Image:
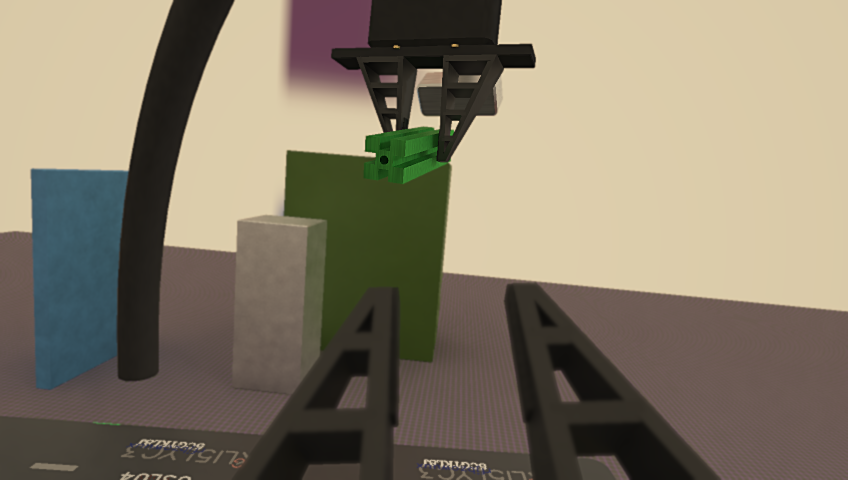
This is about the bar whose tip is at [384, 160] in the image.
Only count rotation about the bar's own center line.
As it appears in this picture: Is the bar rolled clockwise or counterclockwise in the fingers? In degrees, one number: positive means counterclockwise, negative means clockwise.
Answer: -5
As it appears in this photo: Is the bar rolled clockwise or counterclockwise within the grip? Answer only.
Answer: clockwise
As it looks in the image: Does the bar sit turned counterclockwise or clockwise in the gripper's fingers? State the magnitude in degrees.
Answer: 5 degrees clockwise
